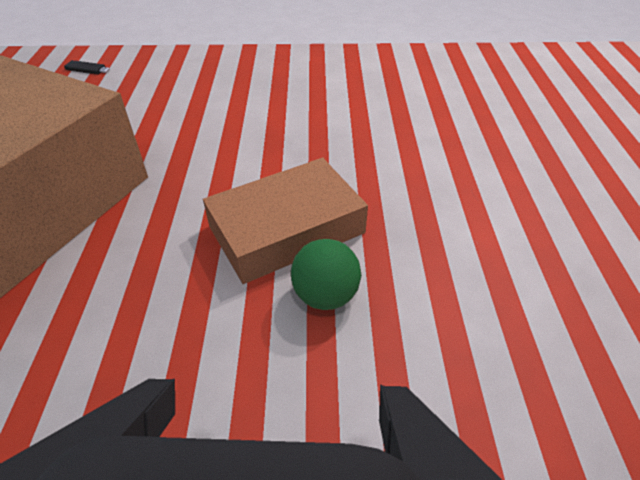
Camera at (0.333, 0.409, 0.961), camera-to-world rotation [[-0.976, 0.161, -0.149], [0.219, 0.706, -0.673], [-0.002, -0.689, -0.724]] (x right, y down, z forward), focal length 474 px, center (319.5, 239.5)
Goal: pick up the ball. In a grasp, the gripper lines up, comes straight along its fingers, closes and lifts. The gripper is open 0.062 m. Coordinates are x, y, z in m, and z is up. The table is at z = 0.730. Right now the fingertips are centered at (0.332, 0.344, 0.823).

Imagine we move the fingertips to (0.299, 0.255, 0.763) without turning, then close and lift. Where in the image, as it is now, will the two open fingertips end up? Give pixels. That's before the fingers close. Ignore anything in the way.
(261, 280) and (377, 282)

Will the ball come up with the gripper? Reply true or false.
false

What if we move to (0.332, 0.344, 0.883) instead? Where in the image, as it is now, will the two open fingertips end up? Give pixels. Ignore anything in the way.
(113, 271) and (404, 279)

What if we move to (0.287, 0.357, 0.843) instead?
(327, 374) and (559, 380)

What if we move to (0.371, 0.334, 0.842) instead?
(13, 363) and (235, 369)

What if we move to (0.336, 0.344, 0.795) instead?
(179, 435) and (358, 441)

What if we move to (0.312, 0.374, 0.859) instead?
(232, 433) and (525, 443)

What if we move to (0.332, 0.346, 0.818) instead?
(176, 411) and (377, 418)

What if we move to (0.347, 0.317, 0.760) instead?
(170, 411) and (312, 416)
